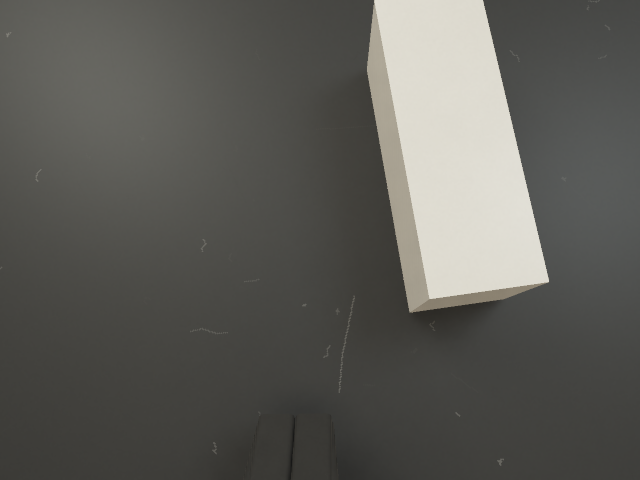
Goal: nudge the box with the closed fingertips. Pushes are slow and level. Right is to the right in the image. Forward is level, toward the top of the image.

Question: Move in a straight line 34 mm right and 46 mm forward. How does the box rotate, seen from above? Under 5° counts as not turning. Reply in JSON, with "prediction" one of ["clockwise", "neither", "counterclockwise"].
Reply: {"prediction": "counterclockwise"}

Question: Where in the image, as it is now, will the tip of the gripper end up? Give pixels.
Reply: [427, 247]
